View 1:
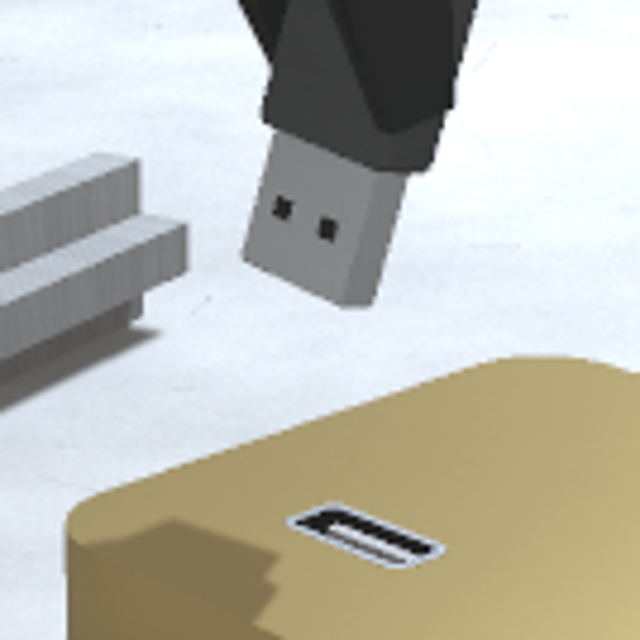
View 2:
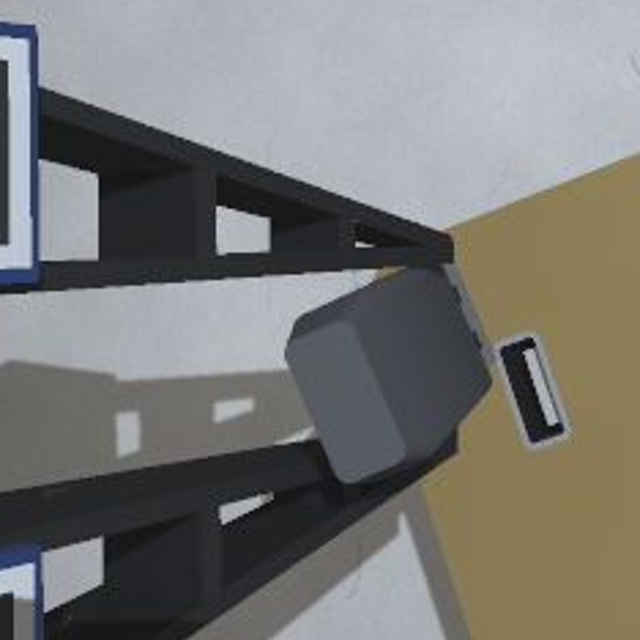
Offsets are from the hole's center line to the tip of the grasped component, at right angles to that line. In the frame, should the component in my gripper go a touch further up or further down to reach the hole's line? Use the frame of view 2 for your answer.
down
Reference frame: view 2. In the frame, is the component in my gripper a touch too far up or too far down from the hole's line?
up
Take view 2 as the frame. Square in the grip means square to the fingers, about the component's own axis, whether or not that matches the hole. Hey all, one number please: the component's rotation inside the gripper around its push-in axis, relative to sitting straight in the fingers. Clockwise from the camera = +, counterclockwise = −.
-22°
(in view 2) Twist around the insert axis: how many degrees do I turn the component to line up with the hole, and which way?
3°, clockwise
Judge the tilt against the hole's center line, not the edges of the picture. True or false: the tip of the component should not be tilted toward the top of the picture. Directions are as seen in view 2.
True
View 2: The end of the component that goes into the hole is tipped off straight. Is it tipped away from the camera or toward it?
away
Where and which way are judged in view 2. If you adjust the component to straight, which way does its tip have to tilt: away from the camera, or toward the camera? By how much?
Toward the camera, 15 degrees
